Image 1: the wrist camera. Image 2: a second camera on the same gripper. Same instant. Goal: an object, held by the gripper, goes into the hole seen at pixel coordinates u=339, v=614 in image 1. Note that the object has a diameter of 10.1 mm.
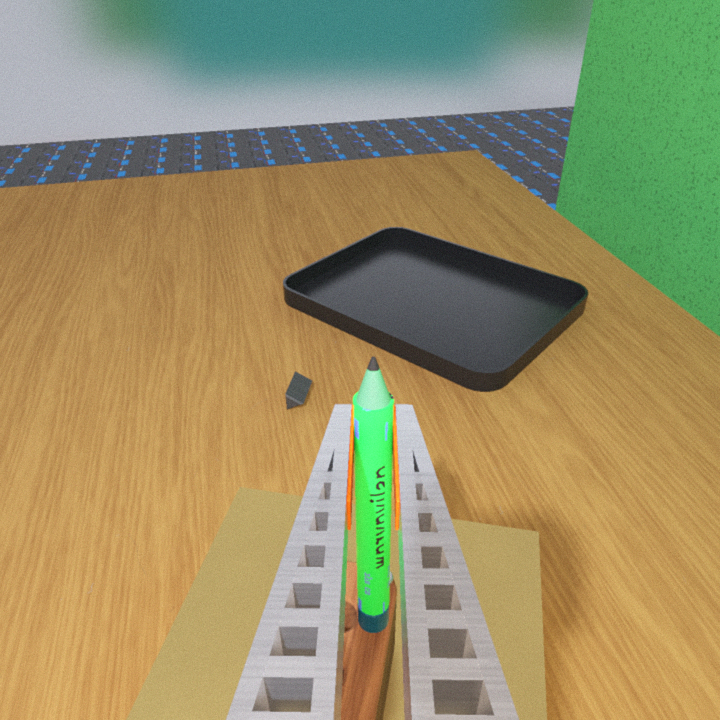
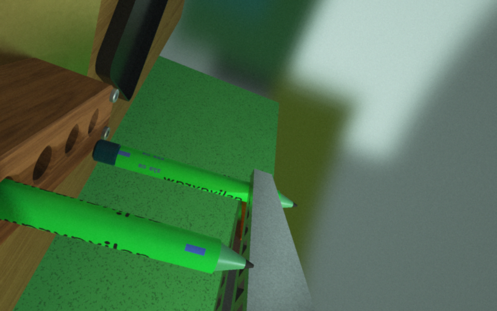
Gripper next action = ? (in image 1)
Swing the object's tail end 3° toward the viewer, pivoting on its leading end. Move the object 11.1 mm to the left and 4.6 mm away from the viewer. Then guide it straight in.
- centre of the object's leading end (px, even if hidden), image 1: (373, 620)
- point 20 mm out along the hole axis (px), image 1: (337, 577)
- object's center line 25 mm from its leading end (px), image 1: (373, 570)
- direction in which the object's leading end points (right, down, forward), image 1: [0.01, 0.85, 0.53]
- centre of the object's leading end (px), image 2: (95, 149)
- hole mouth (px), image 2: (95, 121)
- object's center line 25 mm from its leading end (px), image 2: (151, 164)
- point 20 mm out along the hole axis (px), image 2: (141, 137)
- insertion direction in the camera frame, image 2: [-0.92, -0.32, -0.20]
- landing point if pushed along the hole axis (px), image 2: (88, 146)
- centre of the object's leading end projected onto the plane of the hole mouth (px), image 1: (373, 626)
